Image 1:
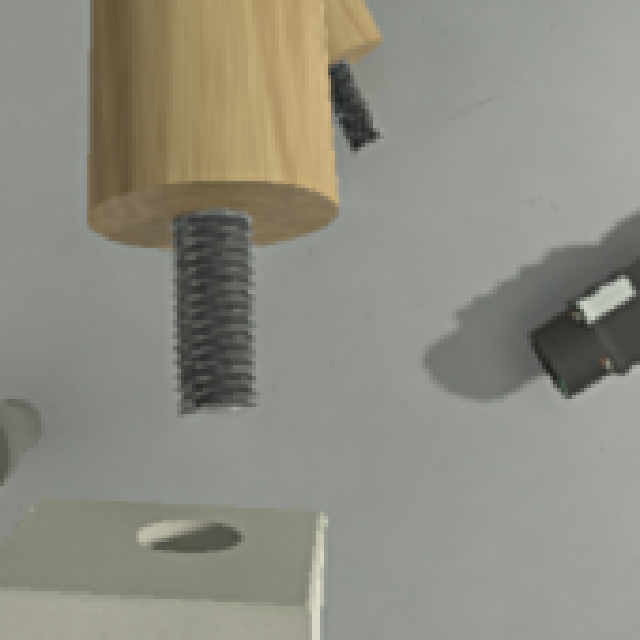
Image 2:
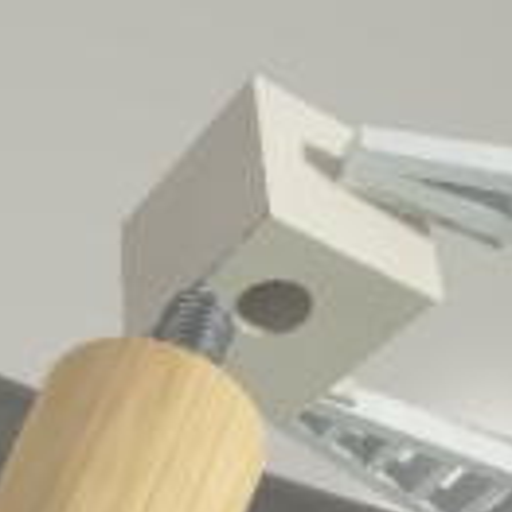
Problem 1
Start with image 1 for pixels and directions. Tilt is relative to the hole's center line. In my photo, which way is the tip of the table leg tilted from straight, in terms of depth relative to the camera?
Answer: Toward the camera

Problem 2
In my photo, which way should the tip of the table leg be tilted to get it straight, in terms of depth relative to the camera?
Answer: Away from the camera

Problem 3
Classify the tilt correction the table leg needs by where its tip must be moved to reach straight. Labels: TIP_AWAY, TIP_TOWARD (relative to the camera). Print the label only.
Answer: TIP_AWAY

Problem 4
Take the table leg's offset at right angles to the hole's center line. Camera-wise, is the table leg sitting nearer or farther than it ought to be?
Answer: farther

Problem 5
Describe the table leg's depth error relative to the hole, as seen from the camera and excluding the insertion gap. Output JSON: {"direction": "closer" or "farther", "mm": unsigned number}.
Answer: {"direction": "farther", "mm": 14.2}

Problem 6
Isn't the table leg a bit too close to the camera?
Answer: No

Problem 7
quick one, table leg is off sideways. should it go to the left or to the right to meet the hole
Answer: to the left

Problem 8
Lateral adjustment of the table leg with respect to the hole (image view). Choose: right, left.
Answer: Left

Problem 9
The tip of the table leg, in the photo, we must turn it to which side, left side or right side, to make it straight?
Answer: left
